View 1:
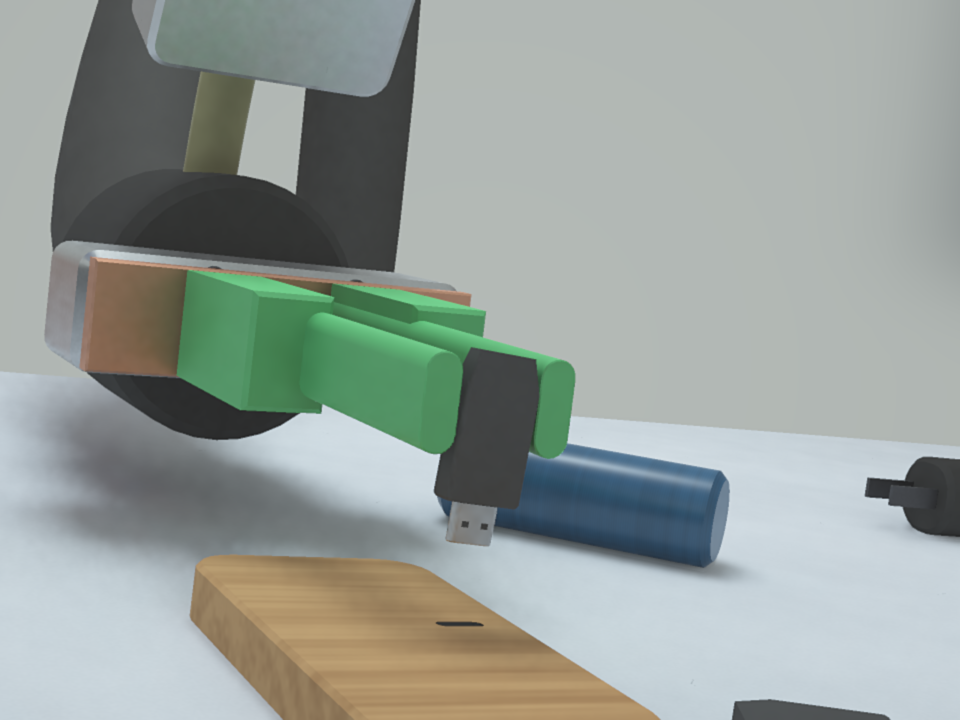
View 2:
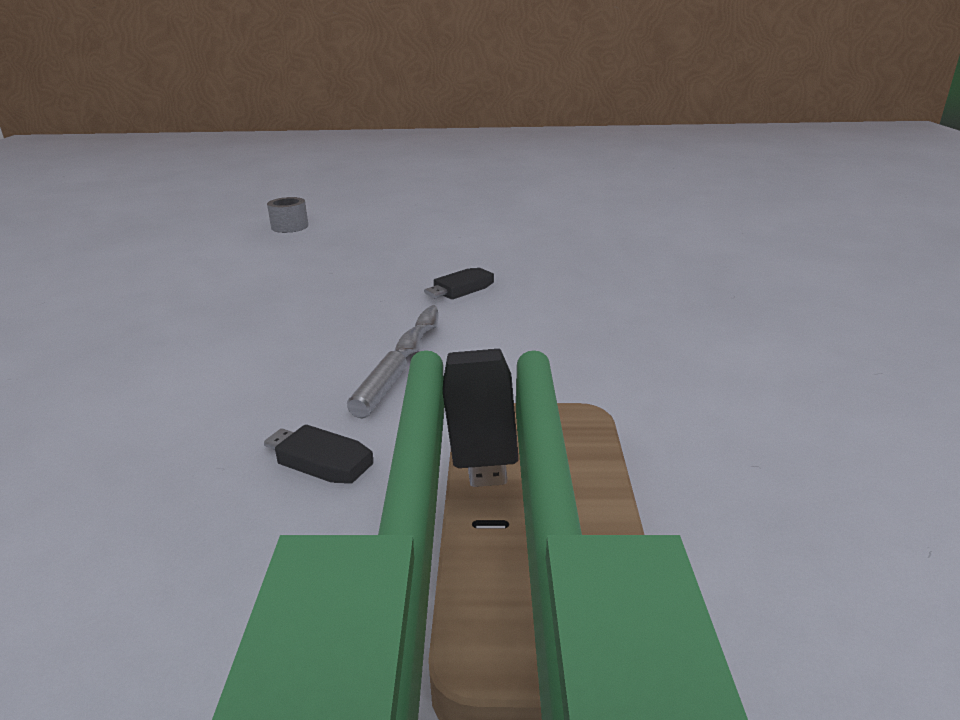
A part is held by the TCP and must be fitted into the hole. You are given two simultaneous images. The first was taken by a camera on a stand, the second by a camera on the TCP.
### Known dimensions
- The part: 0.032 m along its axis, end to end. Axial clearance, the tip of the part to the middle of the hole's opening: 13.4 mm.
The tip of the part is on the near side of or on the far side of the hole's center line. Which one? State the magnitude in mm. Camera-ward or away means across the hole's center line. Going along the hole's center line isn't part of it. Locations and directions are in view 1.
Far side, 1 mm

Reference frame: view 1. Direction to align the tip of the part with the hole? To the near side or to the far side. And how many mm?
Near side, 1 mm

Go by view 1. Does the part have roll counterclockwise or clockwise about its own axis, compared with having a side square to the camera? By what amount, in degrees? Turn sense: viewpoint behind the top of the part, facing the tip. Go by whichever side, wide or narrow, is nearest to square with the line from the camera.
Counterclockwise, 29°

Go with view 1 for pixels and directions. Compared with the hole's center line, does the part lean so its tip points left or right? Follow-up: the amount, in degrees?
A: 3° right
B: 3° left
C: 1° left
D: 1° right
B

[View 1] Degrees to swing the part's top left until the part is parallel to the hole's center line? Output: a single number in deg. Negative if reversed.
3

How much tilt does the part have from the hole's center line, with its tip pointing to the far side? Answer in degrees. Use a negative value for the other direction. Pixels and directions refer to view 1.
-4

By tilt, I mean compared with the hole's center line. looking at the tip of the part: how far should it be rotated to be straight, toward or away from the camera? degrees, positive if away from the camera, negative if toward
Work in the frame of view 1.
+4°
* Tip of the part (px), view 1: (467, 543)
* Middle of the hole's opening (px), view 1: (459, 624)
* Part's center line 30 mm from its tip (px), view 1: (501, 367)
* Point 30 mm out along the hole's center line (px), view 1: (483, 447)
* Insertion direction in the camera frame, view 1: [-0.13, 0.99, 0.08]
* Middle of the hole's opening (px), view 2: (490, 524)
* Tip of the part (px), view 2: (488, 482)
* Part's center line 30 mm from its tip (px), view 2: (475, 366)
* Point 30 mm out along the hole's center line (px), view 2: (489, 415)
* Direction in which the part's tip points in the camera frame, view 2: [0.10, 0.86, 0.51]
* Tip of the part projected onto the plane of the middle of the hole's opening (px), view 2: (489, 529)
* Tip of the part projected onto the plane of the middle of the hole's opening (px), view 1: (457, 621)

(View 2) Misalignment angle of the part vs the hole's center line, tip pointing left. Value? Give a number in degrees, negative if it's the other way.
-4

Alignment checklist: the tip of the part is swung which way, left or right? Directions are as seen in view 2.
right
